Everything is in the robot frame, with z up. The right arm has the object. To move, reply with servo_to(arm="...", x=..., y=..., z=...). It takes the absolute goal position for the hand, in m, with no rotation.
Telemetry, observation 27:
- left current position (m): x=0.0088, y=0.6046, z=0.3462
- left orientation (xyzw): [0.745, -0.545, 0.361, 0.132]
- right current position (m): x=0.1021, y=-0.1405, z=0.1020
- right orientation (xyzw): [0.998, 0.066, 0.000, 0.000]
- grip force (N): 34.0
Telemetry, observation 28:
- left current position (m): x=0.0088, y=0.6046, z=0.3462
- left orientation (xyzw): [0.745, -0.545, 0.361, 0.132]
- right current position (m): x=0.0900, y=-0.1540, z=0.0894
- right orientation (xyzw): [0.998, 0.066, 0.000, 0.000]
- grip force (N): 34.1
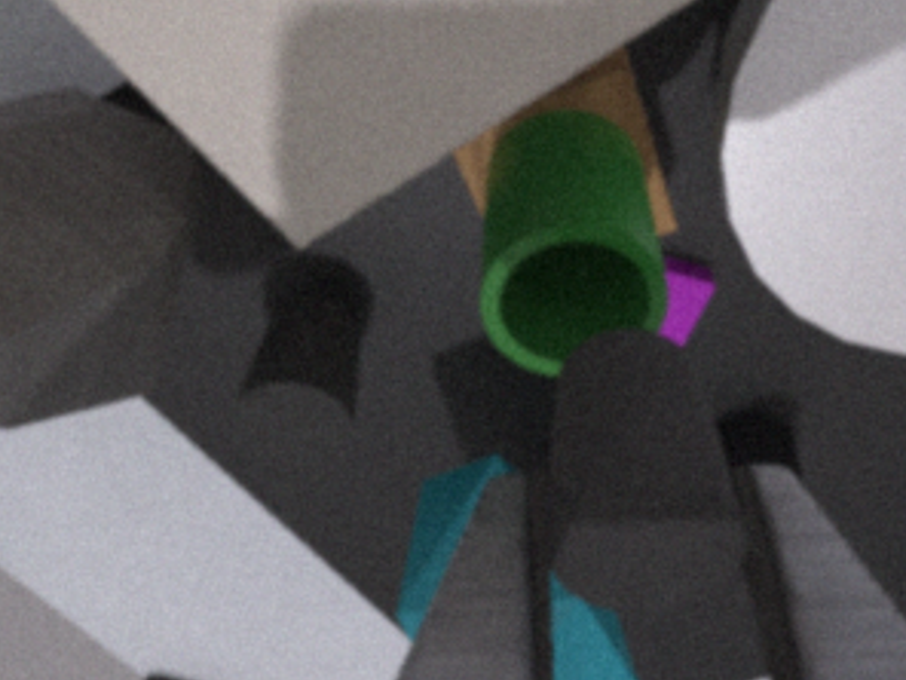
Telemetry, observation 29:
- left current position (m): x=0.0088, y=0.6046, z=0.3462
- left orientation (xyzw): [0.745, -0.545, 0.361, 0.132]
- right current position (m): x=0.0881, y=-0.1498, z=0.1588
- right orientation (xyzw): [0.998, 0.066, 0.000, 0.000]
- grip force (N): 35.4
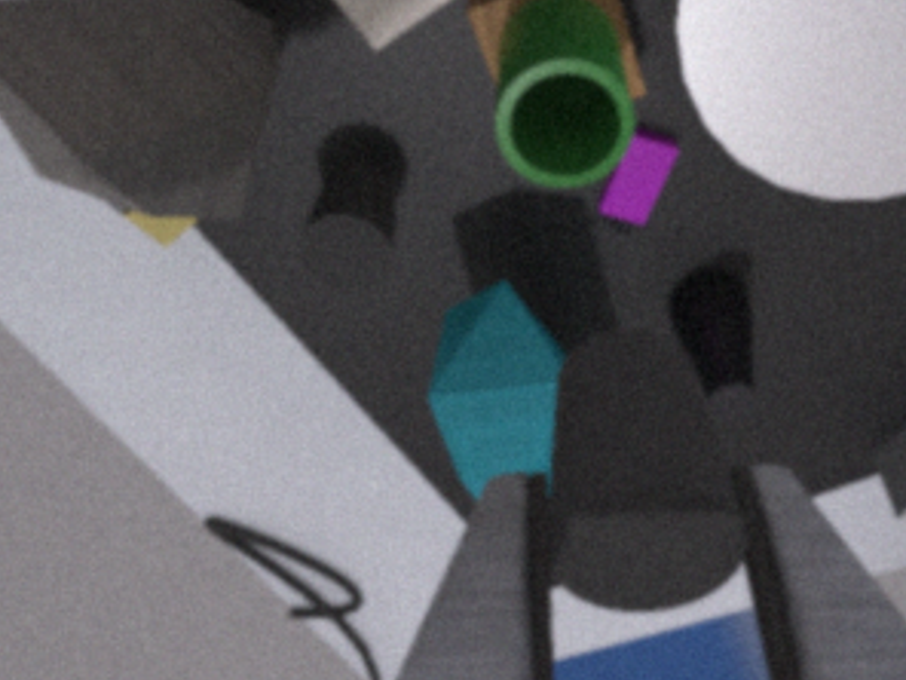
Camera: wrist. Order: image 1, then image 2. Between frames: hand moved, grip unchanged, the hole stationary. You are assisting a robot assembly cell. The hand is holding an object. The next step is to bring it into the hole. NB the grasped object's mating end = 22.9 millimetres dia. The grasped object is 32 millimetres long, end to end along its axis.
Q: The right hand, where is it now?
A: x=0.0881, y=-0.1498, z=0.1588

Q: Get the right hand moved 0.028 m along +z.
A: servo_to(arm="right", x=0.0881, y=-0.1498, z=0.1868)

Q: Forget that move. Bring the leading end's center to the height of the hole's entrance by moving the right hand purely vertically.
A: servo_to(arm="right", x=0.0881, y=-0.1498, z=0.0740)
